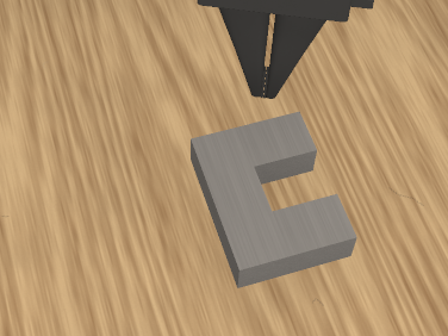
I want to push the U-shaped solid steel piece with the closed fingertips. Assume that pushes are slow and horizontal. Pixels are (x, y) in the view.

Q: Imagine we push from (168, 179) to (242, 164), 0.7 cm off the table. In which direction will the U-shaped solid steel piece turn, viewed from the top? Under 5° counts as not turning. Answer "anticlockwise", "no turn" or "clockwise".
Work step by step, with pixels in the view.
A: In the view, it goes mostly right.
The center of mass is at (263, 198).
The push's line passes above the center of mass.
Pushing right, above the center of mass, turns it clockwise.
Answer: clockwise
